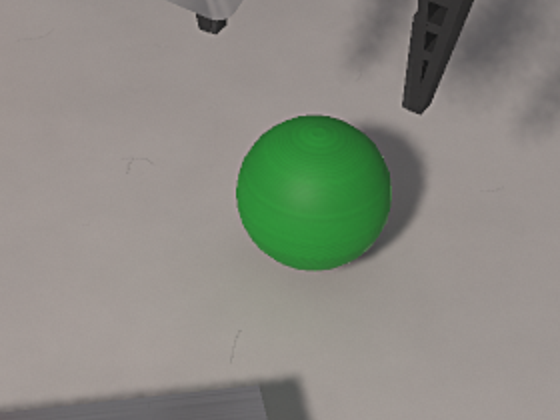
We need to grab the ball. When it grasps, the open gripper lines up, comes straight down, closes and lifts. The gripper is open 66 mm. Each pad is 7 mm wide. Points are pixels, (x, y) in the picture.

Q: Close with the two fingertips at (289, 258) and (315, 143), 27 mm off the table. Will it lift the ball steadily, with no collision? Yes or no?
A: Yes
